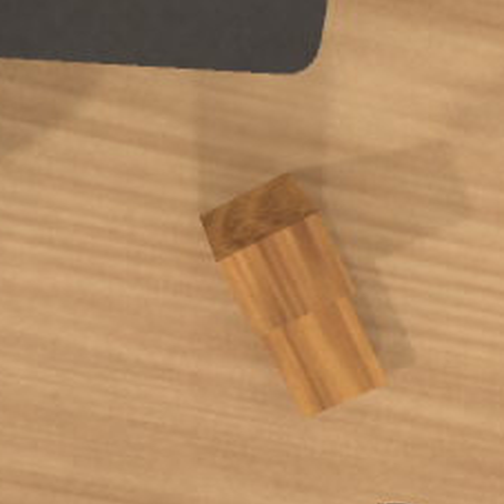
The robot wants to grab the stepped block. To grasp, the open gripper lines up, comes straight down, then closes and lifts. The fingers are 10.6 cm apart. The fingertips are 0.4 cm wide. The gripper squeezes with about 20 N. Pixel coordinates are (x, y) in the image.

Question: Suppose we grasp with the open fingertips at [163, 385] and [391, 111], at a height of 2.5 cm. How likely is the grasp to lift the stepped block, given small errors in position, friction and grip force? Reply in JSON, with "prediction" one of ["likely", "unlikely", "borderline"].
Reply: {"prediction": "likely"}
